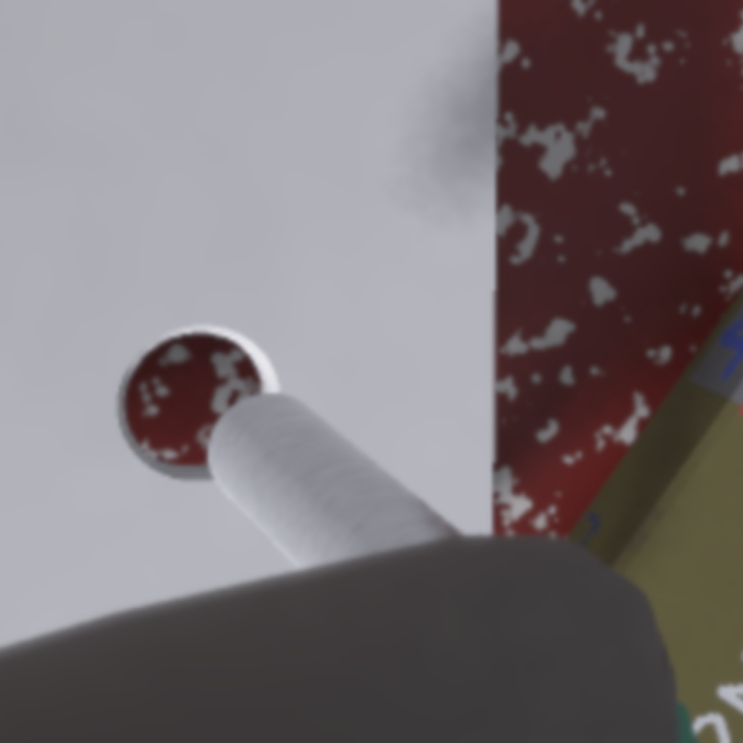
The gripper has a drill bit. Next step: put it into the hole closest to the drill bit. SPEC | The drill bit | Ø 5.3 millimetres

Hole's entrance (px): (200, 403)
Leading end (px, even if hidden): (264, 446)
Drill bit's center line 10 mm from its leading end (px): (336, 513)
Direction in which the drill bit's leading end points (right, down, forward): [-0.54, -0.29, 0.79]
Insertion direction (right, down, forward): [-0.52, -0.23, 0.82]
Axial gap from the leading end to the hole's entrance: 9.3 mm
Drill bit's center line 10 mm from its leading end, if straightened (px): (329, 498)
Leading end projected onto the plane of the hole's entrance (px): (213, 405)
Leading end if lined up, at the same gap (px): (250, 444)
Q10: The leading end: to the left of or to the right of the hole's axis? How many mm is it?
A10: Right, 0.6 mm
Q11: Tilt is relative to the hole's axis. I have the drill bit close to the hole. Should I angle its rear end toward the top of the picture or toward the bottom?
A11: Top
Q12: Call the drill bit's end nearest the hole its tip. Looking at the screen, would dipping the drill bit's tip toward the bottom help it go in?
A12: Yes
